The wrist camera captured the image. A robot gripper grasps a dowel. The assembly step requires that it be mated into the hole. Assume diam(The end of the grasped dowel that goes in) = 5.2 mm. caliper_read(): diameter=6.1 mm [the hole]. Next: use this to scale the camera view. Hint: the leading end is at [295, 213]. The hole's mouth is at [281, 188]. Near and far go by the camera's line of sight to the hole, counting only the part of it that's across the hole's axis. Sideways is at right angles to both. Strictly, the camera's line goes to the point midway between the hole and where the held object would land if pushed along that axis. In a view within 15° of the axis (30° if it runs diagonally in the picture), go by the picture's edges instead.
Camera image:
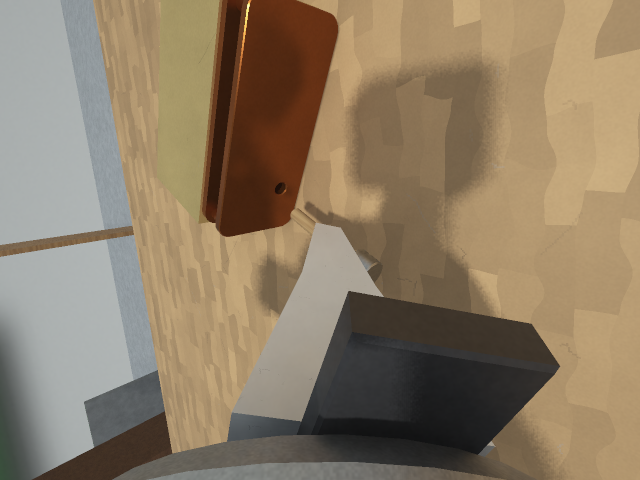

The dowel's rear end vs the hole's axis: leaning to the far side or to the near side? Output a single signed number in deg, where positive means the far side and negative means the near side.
-0.9
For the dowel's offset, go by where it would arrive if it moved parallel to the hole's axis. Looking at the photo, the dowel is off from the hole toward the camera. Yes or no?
Yes
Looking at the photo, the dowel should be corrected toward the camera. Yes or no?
No
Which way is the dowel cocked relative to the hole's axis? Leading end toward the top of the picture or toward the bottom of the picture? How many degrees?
Up, 0.6°
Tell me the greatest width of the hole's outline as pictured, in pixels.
13 px
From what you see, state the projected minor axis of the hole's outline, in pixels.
9 px
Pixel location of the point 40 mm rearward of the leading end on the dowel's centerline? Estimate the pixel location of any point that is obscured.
[361, 268]
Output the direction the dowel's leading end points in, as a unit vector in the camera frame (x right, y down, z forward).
[-0.64, -0.53, 0.55]
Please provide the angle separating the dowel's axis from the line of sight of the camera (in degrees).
50.2°
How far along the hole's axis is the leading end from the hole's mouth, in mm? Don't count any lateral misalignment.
18.2 mm
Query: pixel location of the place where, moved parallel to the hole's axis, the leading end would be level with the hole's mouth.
[270, 193]
